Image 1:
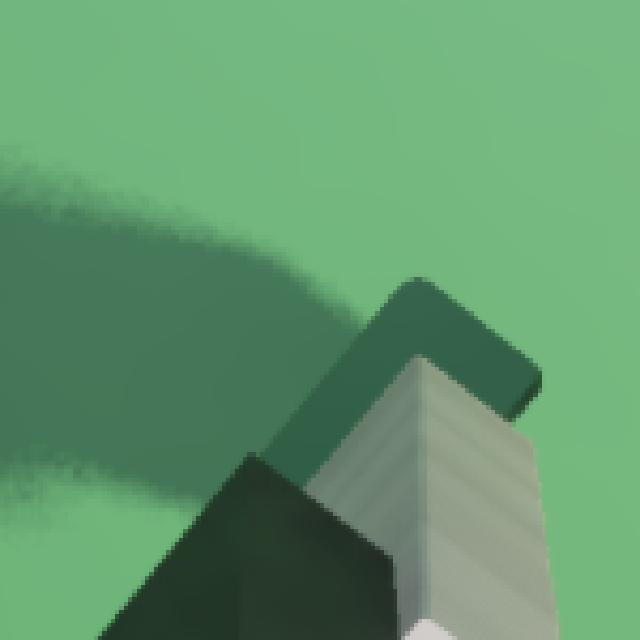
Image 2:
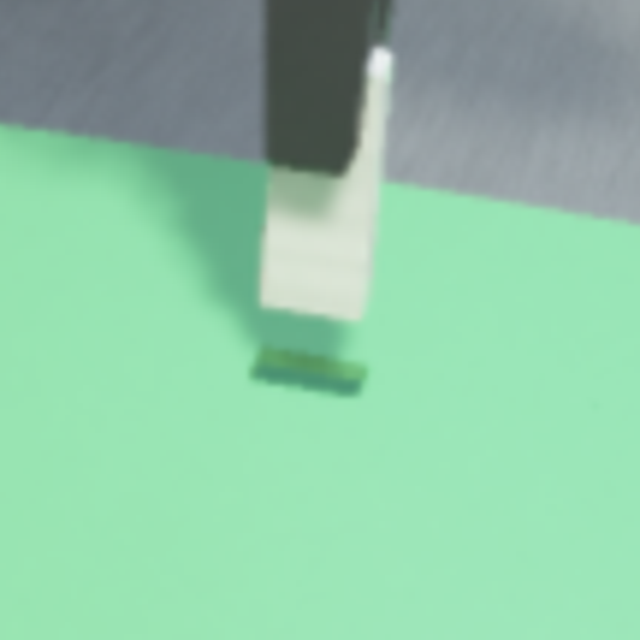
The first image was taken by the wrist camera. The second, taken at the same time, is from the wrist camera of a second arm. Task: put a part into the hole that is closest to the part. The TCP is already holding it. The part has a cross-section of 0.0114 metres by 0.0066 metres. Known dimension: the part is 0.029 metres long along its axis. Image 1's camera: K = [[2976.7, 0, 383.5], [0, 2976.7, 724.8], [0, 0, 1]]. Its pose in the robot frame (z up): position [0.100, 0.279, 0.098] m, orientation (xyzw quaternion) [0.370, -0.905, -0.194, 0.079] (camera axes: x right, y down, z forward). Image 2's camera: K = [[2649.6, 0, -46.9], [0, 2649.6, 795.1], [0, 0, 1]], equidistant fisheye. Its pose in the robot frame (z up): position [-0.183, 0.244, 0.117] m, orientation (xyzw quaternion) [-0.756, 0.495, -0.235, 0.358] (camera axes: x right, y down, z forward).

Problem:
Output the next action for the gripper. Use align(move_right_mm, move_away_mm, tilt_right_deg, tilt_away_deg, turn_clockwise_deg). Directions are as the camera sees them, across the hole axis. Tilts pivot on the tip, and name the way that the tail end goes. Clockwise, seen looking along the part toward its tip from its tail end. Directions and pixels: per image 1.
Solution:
align(0.0, 0.1, 0, 0, 0)
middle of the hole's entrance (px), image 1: [394, 429]
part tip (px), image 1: [393, 497]
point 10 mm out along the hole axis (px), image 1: [394, 504]
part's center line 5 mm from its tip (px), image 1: [393, 539]
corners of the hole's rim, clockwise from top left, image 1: [413, 268], [552, 376], [375, 584], [237, 481]
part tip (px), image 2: [315, 299]
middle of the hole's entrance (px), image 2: [308, 372]
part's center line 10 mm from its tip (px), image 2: [321, 218]
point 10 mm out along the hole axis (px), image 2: [315, 294]
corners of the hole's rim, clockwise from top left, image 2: [260, 346], [371, 365], [358, 399], [245, 380]
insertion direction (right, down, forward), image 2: [0.00, 0.77, 0.63]
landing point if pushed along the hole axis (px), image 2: [309, 372]
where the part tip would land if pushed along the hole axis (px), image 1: [393, 428]
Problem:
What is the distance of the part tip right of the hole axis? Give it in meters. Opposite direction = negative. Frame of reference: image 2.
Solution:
0.0000
